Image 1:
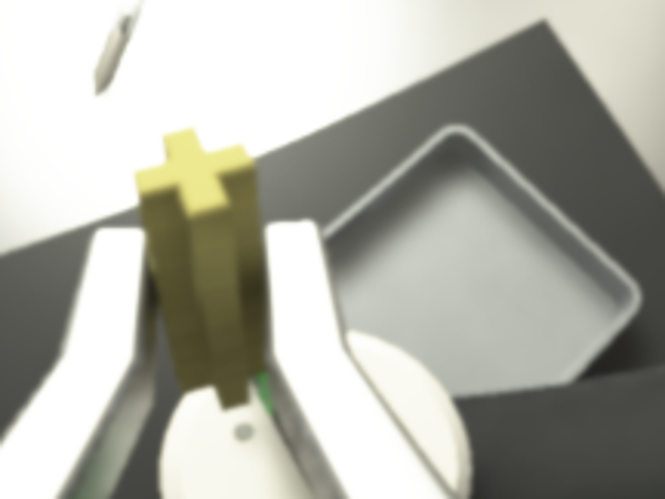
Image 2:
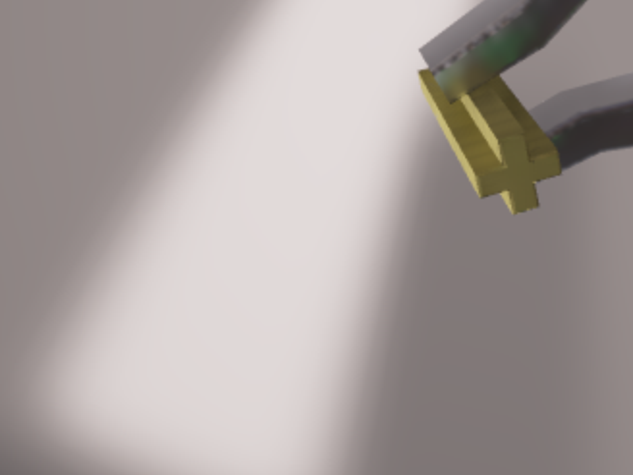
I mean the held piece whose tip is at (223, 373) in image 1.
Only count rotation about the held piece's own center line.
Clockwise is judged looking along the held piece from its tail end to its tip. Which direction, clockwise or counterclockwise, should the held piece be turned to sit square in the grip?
clockwise
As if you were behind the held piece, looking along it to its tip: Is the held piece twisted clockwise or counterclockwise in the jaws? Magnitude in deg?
counterclockwise, 17°
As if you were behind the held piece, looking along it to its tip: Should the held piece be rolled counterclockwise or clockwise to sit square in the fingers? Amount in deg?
clockwise, 17°
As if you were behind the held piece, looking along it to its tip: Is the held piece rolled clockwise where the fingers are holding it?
no
